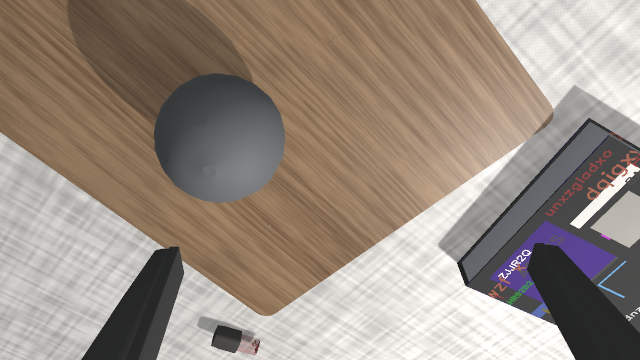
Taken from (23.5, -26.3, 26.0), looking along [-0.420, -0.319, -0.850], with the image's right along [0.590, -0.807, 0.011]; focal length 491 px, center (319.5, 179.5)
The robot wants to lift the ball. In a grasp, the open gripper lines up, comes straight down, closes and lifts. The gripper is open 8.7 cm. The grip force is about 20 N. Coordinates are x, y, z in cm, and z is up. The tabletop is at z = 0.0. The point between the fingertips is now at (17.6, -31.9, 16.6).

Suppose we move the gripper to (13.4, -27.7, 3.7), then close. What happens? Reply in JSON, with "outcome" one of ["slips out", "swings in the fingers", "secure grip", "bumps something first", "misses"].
{"outcome": "slips out"}

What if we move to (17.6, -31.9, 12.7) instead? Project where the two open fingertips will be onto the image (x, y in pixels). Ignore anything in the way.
(210, 177) and (483, 175)

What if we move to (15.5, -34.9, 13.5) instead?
(253, 276) and (508, 273)

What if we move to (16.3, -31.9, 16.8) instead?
(156, 296) and (494, 292)

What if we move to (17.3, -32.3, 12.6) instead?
(216, 189) and (484, 187)

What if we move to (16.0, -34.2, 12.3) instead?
(246, 234) and (493, 232)

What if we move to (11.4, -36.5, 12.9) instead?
(233, 344) and (453, 342)

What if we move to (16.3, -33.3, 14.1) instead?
(222, 251) and (500, 248)
